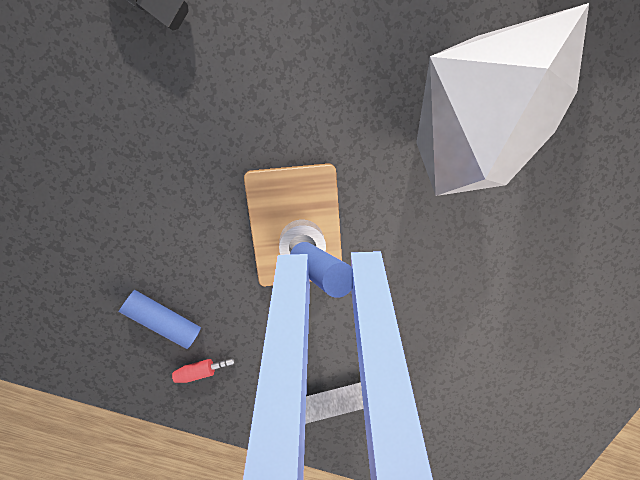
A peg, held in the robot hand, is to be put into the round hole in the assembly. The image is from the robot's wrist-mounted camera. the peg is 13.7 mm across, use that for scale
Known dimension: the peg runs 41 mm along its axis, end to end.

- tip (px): x=303, y=256
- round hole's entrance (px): x=302, y=247
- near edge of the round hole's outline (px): x=301, y=234
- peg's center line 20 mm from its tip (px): x=318, y=266
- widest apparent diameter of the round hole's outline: 28 px
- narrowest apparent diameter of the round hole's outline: 26 px
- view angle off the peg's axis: 23.2°
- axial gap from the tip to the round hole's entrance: 12 mm
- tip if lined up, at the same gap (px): x=303, y=256
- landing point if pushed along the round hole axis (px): x=302, y=247

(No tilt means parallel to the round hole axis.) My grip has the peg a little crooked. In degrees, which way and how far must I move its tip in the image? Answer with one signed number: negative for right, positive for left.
-17.3°

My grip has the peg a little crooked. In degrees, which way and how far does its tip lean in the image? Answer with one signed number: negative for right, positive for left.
17.3°

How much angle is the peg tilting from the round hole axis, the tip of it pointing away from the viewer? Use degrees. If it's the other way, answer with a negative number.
5.1

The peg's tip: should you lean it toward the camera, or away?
toward
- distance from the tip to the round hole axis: 0 mm
